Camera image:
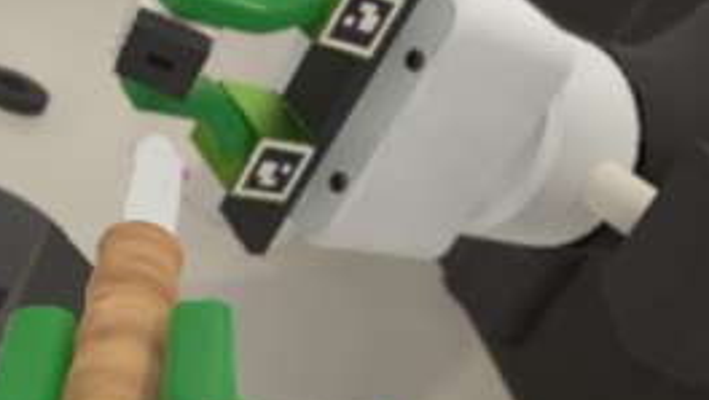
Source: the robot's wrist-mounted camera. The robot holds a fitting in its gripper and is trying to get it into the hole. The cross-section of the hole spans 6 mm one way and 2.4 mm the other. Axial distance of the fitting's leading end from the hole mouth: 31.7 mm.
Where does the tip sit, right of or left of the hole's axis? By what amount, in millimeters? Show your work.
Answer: Tip at [160, 138], hole at [160, 63]
Gap along the axis ≈ 31.7 mm
Pushed straight in, it lands at [174, 67]
Its miss has a component of 14.7 px right
Scale that way ≈ 5.23 px/mm
Offset = 14.7 / 5.23 = 2.8 mm
Answer: 2.8 mm right
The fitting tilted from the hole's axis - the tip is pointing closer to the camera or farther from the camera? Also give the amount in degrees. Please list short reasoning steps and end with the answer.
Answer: If it were straight, the fitting would be seen about 26° from end-on
It's seen about 26° from end-on
Its rear end leans 26 - 26 = 0°
Answer: 0°
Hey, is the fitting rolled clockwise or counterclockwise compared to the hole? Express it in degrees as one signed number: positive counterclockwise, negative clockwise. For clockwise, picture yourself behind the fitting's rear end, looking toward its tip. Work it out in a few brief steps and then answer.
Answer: Across its tip, its midline runs from [154, 135] to [167, 141]
Matched to the hole, that would run from [154, 135] to [167, 141]
So it's rolled about 0°
Answer: 0
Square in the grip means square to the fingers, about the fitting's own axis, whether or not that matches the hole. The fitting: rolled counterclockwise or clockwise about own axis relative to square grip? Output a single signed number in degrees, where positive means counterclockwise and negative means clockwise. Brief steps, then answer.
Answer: Across its tip, its midline runs from [154, 135] to [167, 141]
Square in the fingers, that would run from [153, 138] to [168, 138]
So it's rolled about 28° clockwise
Answer: -28
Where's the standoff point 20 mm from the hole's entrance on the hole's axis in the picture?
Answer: [150, 105]
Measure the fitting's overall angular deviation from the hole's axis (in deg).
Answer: 0
